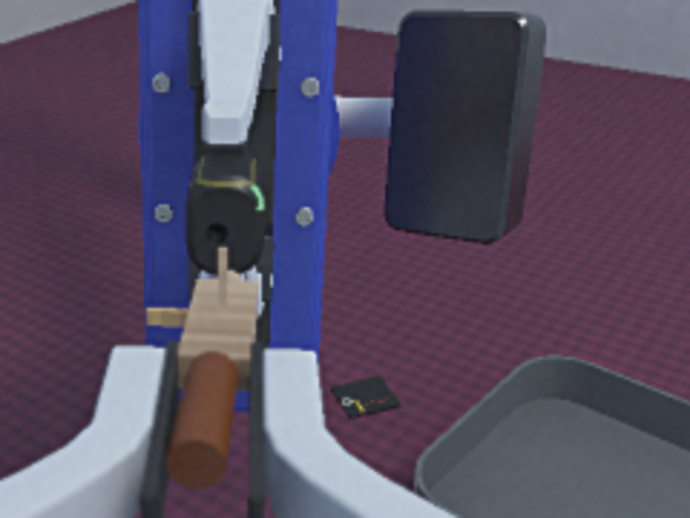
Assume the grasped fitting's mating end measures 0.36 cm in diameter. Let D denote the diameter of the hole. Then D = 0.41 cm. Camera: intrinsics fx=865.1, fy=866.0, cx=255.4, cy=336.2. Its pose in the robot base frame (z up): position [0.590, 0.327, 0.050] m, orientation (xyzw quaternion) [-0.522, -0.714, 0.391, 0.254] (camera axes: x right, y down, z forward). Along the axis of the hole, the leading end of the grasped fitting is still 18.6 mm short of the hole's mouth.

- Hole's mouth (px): (217, 234)

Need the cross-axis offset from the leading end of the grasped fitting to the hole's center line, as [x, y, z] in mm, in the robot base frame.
[0.9, -2.9, 0.3]
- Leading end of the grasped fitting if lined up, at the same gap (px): (211, 279)

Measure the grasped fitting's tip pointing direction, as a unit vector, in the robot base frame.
[-0.95, -0.28, -0.13]
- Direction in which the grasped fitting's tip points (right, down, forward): [0.05, -0.45, 0.89]
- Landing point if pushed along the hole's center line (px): (234, 235)
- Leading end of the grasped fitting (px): (230, 280)

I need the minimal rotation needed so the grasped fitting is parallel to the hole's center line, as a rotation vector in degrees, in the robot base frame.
[-1, 2, 2]

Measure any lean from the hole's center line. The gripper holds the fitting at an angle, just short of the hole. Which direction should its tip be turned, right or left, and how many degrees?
Left, 2.3 degrees

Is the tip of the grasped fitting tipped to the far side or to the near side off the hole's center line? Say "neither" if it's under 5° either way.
neither
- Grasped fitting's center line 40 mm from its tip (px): (205, 415)
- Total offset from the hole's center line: 3 mm
